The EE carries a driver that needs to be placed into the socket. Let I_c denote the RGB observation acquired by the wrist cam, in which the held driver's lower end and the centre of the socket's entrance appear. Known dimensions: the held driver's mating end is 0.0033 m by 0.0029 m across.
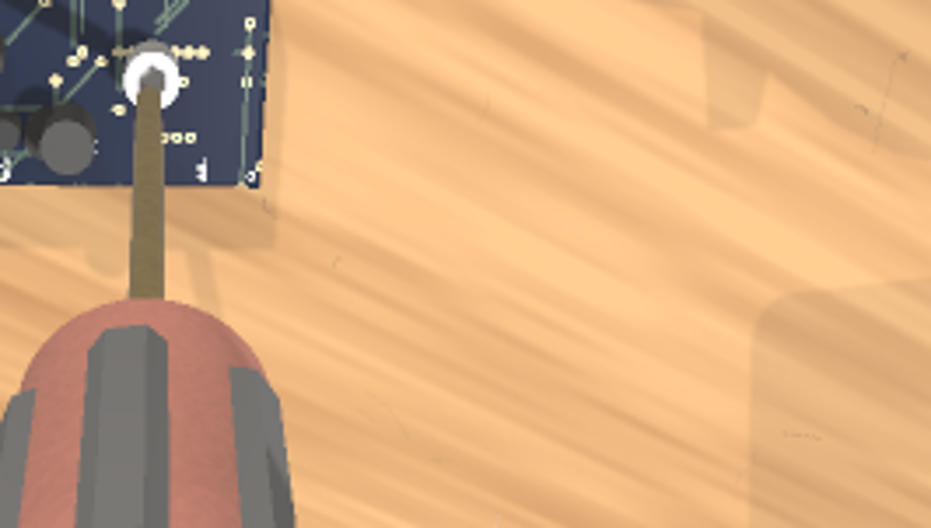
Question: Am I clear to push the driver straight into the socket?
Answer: Yes. It's lined up and straight, so push it straight in.
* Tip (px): (149, 99)
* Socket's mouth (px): (151, 81)
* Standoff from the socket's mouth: 7 mm
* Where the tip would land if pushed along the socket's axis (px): (149, 82)
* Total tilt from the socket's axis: 0°
